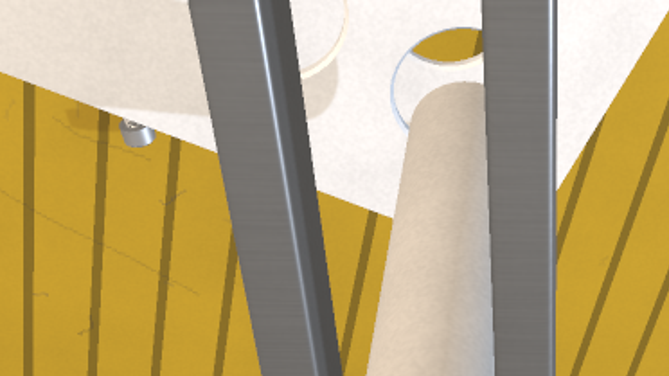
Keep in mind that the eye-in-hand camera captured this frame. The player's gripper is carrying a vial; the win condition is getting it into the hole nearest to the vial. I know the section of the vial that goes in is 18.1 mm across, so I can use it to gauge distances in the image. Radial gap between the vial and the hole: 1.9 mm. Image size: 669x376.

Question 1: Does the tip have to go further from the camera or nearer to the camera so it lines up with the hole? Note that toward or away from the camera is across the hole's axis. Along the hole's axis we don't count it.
further
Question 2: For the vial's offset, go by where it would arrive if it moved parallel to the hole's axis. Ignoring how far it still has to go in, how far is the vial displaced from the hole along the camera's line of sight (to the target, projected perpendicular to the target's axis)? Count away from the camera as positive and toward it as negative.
-0.6 mm
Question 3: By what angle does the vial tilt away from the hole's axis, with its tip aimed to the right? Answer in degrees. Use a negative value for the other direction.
8
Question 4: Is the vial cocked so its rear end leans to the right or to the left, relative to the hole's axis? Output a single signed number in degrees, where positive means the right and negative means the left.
-8
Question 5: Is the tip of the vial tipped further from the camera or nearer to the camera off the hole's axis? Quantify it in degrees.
1° further
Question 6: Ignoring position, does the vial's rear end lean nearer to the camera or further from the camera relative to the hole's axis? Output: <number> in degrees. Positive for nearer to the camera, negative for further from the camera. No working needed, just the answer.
1
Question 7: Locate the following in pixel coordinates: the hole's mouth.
(462, 94)
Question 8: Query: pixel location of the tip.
(469, 131)
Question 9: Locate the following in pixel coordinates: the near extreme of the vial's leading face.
(462, 83)
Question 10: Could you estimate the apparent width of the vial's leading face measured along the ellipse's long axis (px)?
106
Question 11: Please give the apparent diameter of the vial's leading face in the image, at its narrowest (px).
92
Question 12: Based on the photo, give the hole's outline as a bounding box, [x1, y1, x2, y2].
[393, 30, 530, 154]
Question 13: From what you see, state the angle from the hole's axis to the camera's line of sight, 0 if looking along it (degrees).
31
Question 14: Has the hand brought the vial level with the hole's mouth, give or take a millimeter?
no
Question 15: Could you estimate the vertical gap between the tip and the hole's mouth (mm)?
11.8
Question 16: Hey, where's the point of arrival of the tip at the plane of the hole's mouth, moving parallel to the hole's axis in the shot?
(463, 91)
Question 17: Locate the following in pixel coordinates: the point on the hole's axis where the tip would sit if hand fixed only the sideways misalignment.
(468, 135)
